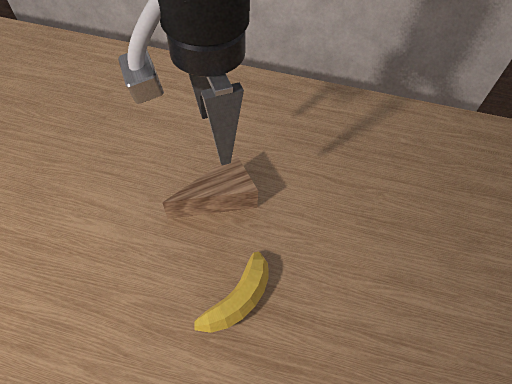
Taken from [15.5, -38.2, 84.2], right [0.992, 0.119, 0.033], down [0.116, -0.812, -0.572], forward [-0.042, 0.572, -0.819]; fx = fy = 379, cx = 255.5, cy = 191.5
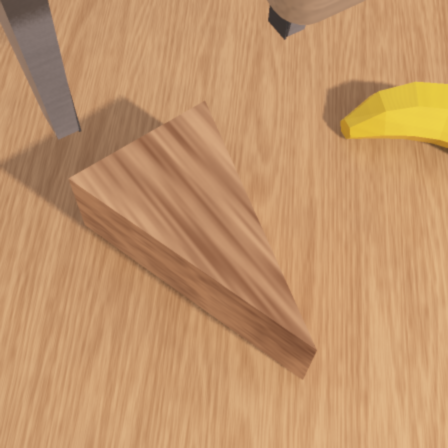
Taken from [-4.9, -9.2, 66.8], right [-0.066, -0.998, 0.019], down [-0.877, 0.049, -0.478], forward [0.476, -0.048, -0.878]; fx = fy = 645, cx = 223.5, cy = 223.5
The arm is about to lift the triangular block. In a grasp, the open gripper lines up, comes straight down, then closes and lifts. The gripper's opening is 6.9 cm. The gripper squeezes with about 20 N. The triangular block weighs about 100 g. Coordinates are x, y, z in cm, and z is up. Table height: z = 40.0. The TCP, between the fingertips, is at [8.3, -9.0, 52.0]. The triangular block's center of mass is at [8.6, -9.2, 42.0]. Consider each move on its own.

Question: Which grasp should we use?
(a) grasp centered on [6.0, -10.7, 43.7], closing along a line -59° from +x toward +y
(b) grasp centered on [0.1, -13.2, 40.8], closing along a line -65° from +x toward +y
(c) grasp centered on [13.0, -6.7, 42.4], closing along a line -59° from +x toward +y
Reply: (a)

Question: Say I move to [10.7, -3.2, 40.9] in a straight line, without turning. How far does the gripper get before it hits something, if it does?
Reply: About 9.1 cm

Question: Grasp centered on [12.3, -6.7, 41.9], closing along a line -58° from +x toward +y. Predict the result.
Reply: A finger hits the triangular block on the way in.

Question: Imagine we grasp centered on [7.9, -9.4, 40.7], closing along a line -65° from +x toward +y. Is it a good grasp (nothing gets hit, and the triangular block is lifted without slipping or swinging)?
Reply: Yes.

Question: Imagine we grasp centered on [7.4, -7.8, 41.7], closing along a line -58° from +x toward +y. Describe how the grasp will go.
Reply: A finger hits the triangular block on the way in.
